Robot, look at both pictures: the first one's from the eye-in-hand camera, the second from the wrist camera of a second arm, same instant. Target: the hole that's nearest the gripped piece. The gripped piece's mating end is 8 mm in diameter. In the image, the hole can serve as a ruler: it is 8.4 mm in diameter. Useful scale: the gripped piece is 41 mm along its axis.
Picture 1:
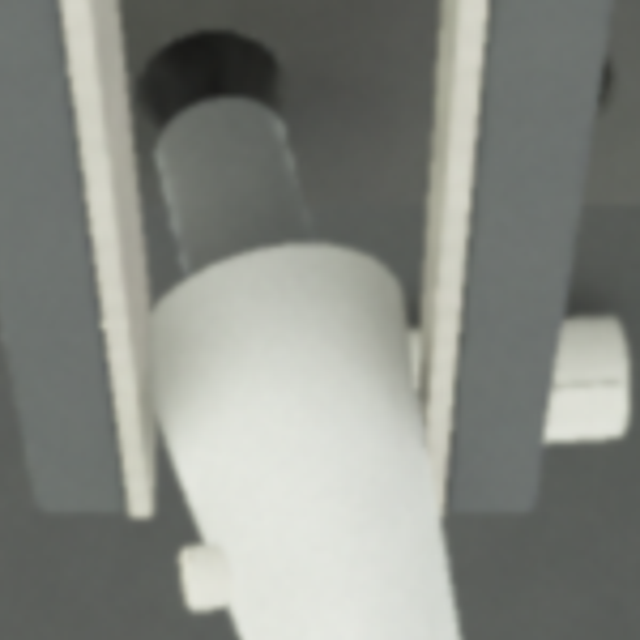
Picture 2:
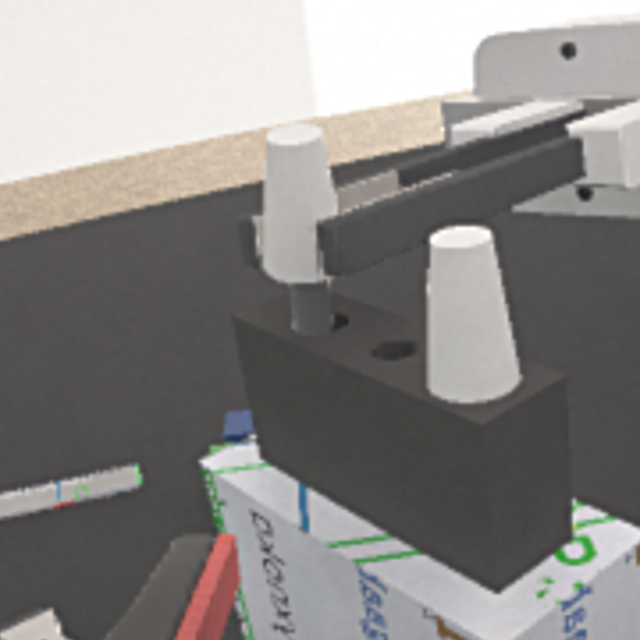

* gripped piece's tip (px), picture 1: [219, 141]
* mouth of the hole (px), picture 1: [212, 88]
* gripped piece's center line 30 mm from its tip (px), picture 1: [333, 564]
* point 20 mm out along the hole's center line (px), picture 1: [241, 357]
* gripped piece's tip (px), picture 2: [314, 326]
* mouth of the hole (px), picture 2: [327, 322]
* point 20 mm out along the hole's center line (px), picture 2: [313, 228]
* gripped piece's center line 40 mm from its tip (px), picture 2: [294, 137]
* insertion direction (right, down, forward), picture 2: [0.08, 0.93, 0.36]
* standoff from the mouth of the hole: 0.7 mm
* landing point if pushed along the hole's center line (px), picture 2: [314, 329]
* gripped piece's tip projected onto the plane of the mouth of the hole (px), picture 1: [218, 132]
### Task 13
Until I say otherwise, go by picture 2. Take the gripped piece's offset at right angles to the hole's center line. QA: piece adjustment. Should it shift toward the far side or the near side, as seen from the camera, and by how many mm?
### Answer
Far side, 2.5 mm
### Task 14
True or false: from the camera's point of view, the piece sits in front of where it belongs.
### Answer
True
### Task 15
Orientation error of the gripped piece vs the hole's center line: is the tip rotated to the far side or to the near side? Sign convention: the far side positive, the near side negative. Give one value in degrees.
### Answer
8
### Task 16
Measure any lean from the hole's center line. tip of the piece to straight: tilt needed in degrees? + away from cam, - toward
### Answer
-8°
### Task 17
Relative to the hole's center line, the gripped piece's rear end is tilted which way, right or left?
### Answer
right
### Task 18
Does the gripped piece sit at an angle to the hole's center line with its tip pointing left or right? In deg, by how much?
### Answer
left, 2 deg
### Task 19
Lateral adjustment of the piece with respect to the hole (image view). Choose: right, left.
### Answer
Right
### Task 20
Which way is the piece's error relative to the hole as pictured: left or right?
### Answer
Left
